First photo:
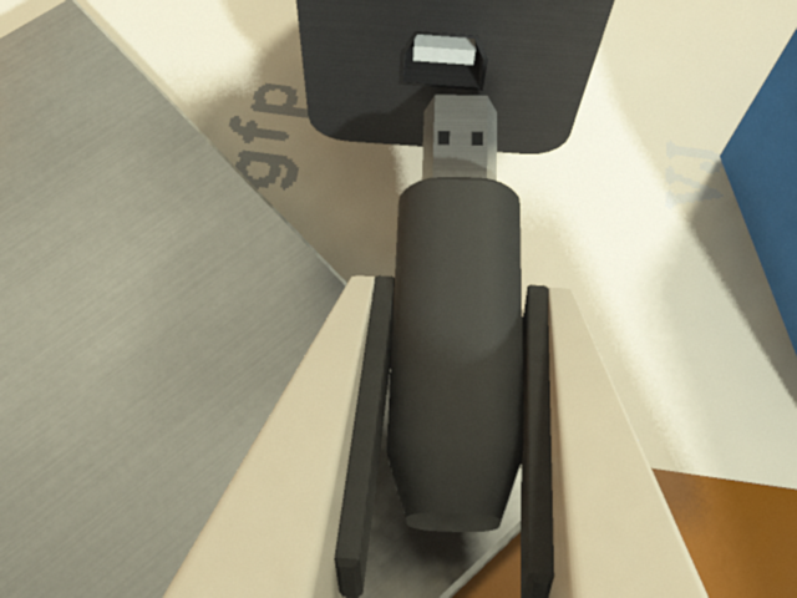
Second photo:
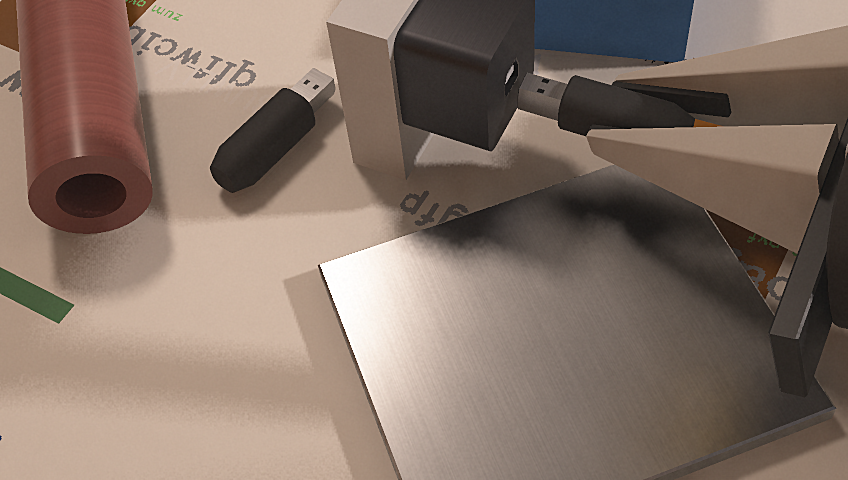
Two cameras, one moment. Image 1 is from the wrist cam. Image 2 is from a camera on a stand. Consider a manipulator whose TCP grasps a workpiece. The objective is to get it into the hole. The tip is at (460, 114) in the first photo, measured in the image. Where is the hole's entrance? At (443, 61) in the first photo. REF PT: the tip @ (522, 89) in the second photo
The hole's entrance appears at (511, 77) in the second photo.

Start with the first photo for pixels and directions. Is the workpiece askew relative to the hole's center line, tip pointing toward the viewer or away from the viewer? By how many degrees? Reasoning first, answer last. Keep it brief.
If it were straight, the workpiece would be seen about 53° from end-on
It's seen about 54° from end-on
Its rear end leans 54 - 53 = 1° away from the viewer, so its tip points toward the viewer
=> Toward, 1°

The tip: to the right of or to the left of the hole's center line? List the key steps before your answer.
Tip at (460, 114), hole at (443, 61)
Gap along the axis ≈ 2.1 mm
Pushed straight in, it lands at (461, 98)
Its miss has a component of 19.5 px to the right
Scale that way ≈ 9.17 px/mm
Offset = 19.5 / 9.17 = 2.1 mm
=> Right

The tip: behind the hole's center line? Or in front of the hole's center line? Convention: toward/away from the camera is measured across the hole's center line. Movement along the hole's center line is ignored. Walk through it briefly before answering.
The first photo: tip at (460, 114), hole at (443, 61)
The second photo: tip at (522, 89), hole at (511, 77)
Let g be the gap along the axis, d the offset away from the first photo's camera, and s the offset to the right in the first photo
s ≈ 2.1 mm
In the first photo it looks 5.6 mm out along the axis: 0.76 g + 0.65 d - 0.01 s = 5.6
In the second photo it looks 2.1 mm across the axis (down is positive): 0.62 d - 0.78 s = 2.1
Solving: g = 2.2 mm, d = 6.0 mm
=> Behind

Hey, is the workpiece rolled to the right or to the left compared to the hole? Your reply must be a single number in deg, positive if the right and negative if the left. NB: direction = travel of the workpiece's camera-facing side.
-3

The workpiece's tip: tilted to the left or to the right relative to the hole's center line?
Left

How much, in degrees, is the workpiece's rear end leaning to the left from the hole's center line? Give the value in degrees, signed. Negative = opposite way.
-2
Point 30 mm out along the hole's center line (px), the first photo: (427, 318)
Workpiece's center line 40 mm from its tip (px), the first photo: (454, 469)
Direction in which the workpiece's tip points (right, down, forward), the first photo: [0.04, -0.91, 0.41]
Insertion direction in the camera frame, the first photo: [0.07, -0.90, 0.43]
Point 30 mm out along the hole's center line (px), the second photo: (622, 109)
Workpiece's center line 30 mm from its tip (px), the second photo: (632, 120)
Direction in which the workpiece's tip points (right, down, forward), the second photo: [-0.91, -0.31, 0.27]
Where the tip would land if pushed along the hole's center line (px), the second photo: (515, 86)

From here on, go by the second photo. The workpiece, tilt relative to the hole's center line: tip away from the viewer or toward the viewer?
Toward

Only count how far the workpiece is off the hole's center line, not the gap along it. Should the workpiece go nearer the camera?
Yes

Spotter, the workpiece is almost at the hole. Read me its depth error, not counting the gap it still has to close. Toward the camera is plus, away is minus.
-6.1 mm

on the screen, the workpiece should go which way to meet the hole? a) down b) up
b

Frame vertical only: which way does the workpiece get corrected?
Toward the top
